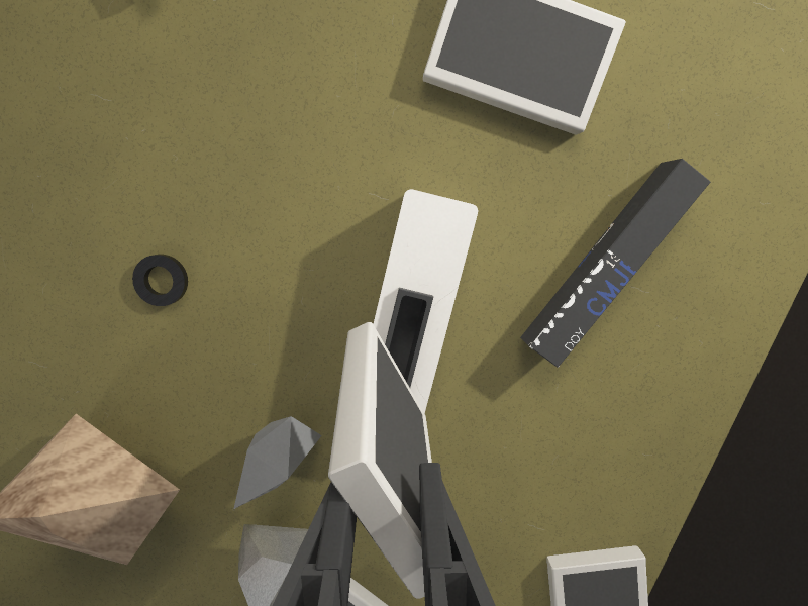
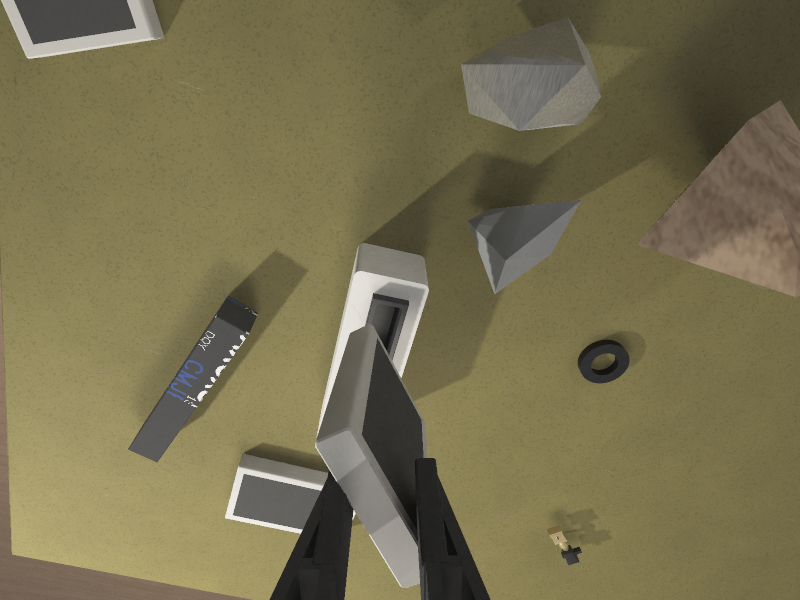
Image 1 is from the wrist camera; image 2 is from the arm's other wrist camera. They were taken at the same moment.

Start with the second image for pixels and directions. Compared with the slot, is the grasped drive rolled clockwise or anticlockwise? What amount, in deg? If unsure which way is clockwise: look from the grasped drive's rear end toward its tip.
anticlockwise, 40°
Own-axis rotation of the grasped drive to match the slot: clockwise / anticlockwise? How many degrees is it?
clockwise, 40°
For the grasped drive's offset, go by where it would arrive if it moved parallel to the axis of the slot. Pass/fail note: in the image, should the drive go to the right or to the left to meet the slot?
To the left
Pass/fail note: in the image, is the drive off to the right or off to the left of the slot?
Off to the right
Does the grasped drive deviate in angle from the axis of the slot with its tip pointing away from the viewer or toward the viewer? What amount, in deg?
away, 13°
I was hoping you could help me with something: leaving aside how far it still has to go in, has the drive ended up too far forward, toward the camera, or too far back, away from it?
forward
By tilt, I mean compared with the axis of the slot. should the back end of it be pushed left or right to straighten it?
right
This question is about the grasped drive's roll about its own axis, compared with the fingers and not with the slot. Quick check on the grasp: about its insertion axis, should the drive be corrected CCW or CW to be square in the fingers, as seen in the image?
CW
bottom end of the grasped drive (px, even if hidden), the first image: [388, 376]
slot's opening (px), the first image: [401, 352]
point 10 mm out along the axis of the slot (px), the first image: [401, 358]
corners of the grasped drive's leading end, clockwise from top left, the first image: [348, 332], [370, 321], [425, 417], [404, 425]
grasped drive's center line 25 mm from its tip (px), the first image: [389, 407]
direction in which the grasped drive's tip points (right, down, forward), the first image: [-0.03, -0.39, 0.92]
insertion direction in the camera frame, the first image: [0.01, -0.17, 0.99]
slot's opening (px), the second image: [376, 353]
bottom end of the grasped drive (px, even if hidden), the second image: [388, 380]
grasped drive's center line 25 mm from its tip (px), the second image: [386, 405]
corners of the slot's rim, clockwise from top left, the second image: [376, 303], [402, 308], [376, 398], [353, 394]
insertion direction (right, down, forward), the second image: [0.00, -0.49, 0.87]
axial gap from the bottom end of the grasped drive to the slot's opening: 27.5 mm
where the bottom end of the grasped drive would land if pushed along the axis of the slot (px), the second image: [388, 347]
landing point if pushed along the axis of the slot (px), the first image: [389, 359]
